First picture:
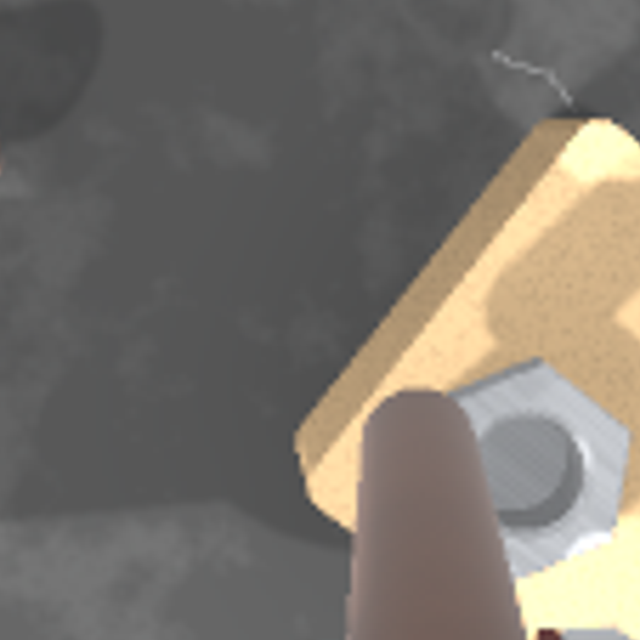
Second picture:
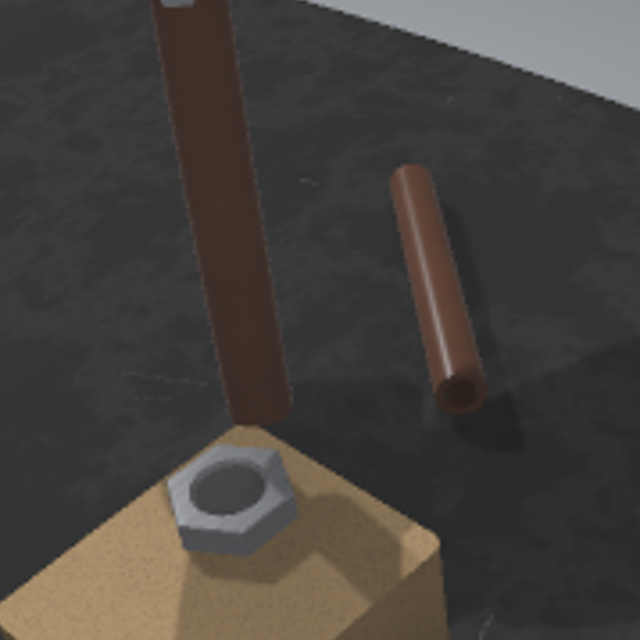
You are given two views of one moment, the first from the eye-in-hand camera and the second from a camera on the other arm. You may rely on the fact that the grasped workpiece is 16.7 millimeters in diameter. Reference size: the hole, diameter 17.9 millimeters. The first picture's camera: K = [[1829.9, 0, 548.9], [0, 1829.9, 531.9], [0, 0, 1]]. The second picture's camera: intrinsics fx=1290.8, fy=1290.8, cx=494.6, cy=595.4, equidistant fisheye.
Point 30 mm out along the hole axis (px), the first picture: (565, 517)
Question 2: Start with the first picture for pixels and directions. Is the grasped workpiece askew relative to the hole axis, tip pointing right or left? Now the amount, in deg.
Right, 5 degrees
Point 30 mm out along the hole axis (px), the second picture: (205, 395)
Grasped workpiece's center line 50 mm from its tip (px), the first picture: (426, 523)
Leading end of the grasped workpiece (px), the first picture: (418, 444)
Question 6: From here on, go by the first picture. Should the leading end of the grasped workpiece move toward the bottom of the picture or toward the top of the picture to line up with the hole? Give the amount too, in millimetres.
Down, 7.2 mm
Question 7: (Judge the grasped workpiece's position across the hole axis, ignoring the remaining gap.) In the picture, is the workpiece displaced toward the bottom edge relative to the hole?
No
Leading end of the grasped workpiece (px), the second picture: (260, 407)
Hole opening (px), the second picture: (228, 486)
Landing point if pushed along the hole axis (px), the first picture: (411, 432)
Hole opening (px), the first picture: (528, 475)
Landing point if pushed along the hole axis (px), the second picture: (267, 437)
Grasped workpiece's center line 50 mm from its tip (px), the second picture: (228, 233)
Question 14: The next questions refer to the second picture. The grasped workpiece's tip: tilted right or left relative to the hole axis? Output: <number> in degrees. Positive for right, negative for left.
-1
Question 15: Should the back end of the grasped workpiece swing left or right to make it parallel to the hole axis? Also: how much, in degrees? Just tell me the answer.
Left, 1 degree
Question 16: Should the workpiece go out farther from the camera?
No
